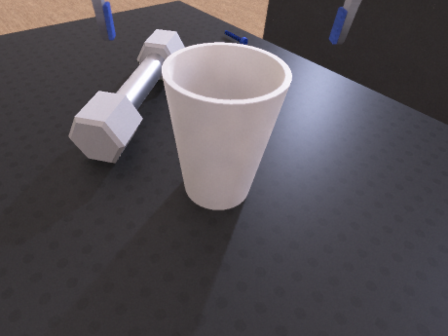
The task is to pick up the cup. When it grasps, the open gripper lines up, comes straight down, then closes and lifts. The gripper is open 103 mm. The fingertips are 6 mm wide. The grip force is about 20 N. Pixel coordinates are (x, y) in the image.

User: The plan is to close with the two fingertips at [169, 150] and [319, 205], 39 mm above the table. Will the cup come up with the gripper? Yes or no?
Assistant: No
